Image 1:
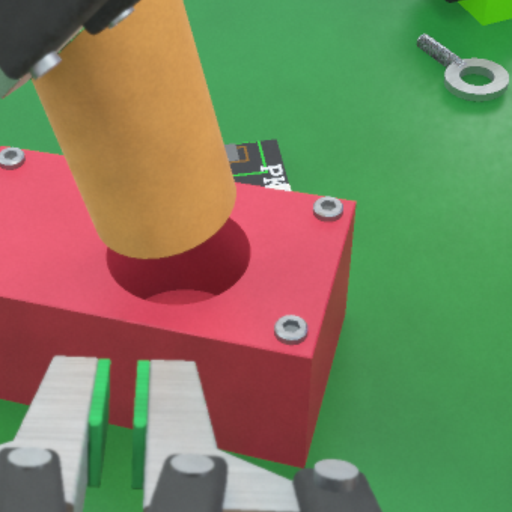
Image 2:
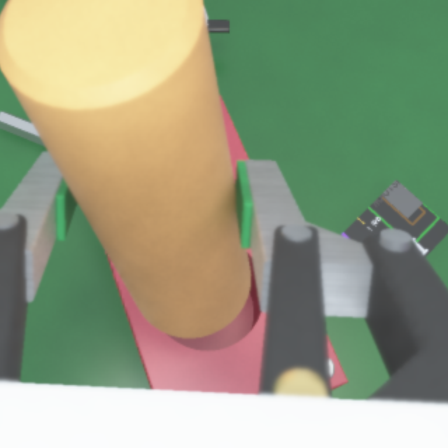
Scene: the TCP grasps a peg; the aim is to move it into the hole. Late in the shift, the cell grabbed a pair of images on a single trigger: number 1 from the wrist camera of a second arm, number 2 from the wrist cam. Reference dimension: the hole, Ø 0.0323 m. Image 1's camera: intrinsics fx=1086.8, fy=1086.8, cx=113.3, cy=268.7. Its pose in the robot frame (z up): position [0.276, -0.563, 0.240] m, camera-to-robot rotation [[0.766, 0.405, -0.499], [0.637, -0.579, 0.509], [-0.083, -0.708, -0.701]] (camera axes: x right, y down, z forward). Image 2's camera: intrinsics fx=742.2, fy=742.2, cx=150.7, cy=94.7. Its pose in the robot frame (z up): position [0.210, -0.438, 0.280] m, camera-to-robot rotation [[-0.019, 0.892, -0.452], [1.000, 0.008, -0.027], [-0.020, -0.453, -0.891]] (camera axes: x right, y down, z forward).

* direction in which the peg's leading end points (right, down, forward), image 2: [0.17, 0.56, 0.81]
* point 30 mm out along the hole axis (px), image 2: (211, 262)
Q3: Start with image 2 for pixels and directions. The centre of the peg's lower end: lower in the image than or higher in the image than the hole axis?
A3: lower
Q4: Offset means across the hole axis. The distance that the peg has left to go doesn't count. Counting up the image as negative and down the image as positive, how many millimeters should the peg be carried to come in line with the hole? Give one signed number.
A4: -1 mm
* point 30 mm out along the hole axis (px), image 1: (171, 146)
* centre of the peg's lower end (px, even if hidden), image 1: (166, 210)
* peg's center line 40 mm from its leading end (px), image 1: (113, 60)
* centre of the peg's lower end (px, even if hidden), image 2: (191, 280)
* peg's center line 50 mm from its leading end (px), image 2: (159, 192)
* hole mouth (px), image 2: (205, 290)
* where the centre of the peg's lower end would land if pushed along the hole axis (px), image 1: (170, 265)
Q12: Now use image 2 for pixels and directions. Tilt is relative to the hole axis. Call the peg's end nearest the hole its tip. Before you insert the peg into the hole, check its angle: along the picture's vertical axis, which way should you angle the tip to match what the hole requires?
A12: Up
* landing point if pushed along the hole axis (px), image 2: (190, 294)
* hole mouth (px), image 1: (178, 252)
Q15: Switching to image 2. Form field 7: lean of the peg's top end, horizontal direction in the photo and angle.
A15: Left, 9°
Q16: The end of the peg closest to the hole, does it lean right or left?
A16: It leans right.
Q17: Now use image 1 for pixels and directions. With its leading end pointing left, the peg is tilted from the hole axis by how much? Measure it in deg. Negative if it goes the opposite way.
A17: -12
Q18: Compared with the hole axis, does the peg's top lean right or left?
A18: left
